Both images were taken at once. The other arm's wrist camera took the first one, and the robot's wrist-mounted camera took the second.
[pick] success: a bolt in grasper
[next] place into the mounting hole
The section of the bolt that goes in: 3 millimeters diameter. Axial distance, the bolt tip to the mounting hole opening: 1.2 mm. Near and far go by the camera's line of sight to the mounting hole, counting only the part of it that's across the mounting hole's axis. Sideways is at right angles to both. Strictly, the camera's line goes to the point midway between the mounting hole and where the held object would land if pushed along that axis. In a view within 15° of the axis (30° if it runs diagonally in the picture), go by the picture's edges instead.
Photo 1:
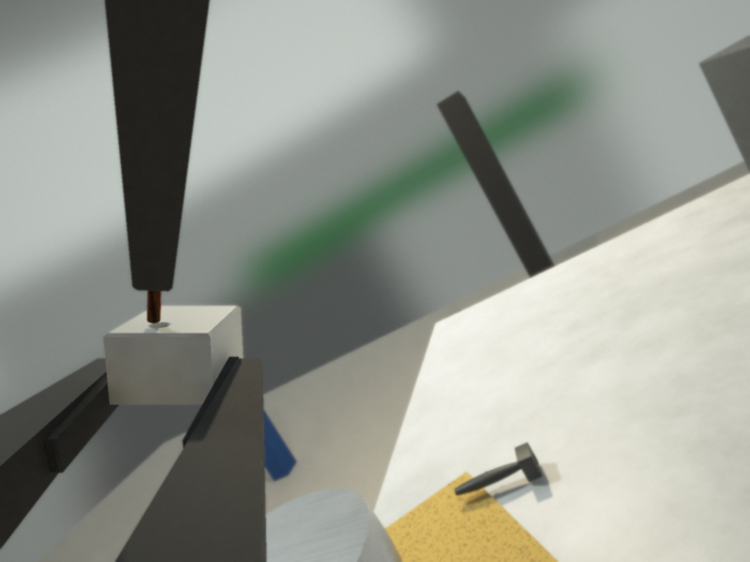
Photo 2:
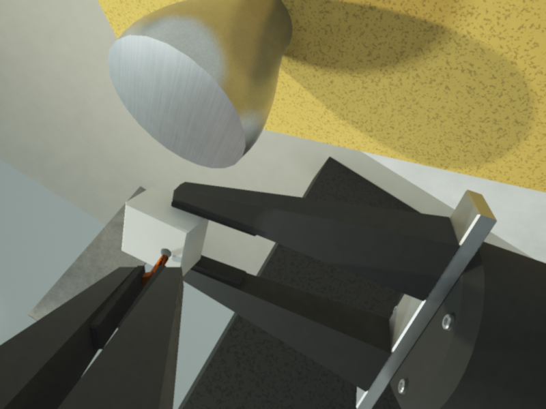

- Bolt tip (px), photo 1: [153, 320]
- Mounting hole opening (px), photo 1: [159, 325]
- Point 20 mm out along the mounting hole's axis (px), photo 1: [153, 236]
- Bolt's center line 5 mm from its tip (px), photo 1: [154, 301]
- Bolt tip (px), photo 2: [164, 258]
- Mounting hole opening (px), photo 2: [166, 253]
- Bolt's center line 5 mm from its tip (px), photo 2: [160, 264]
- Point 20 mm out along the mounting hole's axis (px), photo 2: [131, 284]
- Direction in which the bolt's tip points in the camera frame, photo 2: [0.04, -0.31, 0.95]
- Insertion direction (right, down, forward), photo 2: [0.35, -0.40, 0.85]
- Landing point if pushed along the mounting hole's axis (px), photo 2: [166, 256]
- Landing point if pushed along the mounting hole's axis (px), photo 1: [154, 325]
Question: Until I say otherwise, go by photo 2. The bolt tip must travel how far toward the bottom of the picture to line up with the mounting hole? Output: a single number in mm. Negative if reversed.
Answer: -0.9
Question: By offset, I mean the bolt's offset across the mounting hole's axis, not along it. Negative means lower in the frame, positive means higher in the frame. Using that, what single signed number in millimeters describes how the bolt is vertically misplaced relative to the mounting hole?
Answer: -0.9 mm
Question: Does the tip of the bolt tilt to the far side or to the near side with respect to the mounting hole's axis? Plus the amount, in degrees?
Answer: 17.8° to the far side
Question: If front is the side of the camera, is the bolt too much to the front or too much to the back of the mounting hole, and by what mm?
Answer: Too much to the back, 0.9 mm.
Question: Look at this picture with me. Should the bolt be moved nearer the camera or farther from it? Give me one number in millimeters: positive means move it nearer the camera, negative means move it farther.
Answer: +0.9 mm
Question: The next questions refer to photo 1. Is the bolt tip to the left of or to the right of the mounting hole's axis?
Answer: Left
